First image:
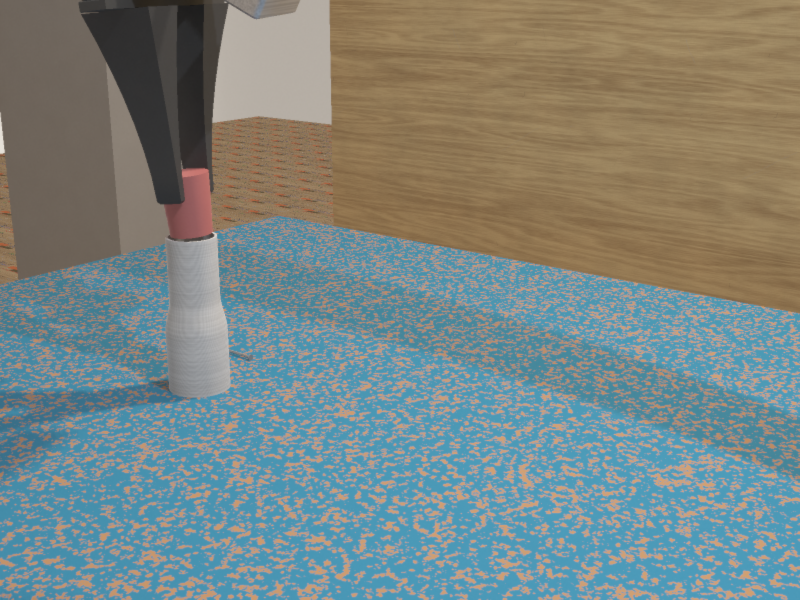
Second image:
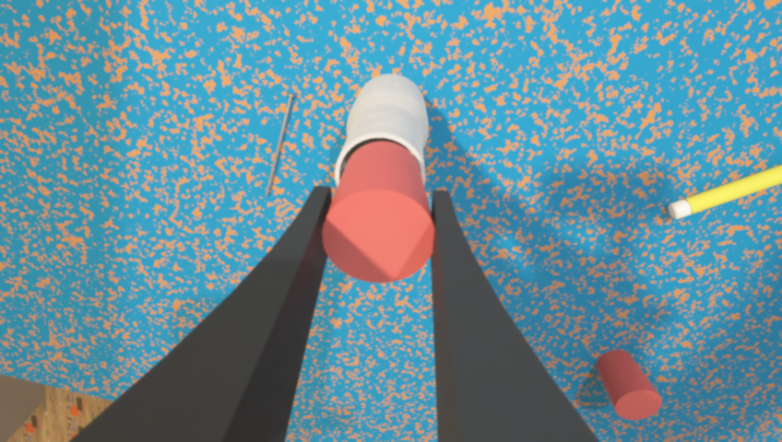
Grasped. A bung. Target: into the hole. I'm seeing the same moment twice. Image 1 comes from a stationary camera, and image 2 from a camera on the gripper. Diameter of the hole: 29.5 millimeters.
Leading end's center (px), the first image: (191, 233)
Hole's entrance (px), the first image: (191, 236)
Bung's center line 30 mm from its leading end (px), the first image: (185, 187)
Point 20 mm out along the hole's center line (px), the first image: (189, 205)
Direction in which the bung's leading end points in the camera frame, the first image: [0.07, 0.95, 0.29]
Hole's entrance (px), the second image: (380, 177)
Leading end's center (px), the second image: (382, 177)
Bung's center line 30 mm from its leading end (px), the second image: (379, 222)
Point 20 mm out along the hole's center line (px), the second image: (376, 201)
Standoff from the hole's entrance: 2.0 mm
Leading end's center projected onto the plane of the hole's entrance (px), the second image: (382, 175)
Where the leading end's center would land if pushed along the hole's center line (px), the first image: (191, 236)

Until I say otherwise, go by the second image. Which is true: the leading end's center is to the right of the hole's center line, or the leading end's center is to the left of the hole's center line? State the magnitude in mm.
Right, 0.8 mm

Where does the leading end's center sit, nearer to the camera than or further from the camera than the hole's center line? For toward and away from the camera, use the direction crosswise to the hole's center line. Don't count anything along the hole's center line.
Nearer

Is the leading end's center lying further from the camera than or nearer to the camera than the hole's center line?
Nearer

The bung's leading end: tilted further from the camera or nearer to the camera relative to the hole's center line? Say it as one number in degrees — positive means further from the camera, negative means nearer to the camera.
-4

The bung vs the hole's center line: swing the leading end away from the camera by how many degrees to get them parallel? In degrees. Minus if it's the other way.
4
